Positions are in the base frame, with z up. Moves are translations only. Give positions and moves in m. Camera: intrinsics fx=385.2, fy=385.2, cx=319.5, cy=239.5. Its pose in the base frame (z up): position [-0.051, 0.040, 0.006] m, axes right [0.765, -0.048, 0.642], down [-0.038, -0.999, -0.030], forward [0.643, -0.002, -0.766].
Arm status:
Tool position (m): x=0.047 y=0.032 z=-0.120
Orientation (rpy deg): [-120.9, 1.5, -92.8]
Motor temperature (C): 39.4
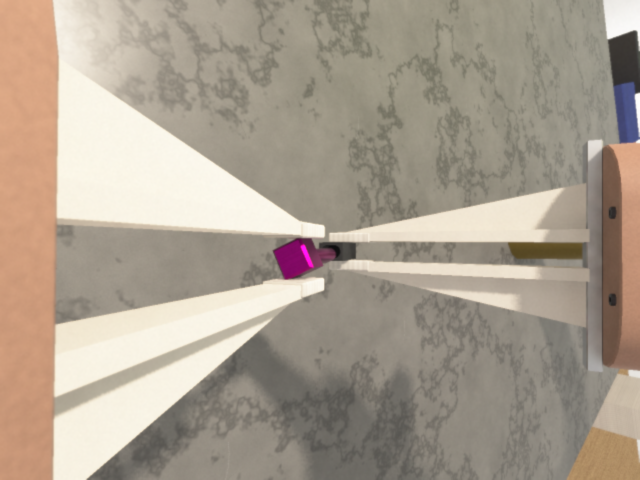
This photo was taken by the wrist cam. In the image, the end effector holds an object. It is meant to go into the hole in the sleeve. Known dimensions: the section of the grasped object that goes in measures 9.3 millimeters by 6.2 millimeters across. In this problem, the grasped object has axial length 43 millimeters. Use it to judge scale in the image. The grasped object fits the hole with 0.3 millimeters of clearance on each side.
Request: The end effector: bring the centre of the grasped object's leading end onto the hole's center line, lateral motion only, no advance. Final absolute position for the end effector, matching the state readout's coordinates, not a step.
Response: x=0.047 y=0.034 z=-0.120
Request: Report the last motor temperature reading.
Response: 39.4 C
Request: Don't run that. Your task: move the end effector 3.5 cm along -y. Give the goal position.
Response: x=0.047 y=-0.003 z=-0.120
